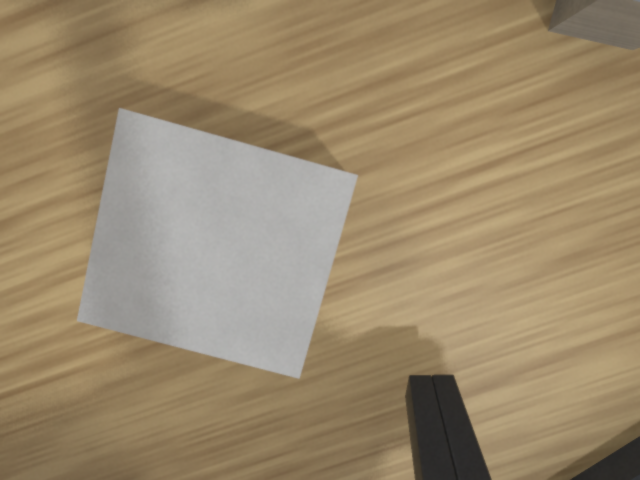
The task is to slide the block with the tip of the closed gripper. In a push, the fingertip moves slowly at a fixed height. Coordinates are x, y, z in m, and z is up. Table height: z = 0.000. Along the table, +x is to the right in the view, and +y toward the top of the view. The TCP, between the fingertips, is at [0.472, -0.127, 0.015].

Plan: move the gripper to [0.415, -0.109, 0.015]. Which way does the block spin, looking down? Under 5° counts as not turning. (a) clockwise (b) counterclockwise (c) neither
a

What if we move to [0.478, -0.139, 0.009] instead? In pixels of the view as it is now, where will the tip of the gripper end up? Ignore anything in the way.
[444, 417]
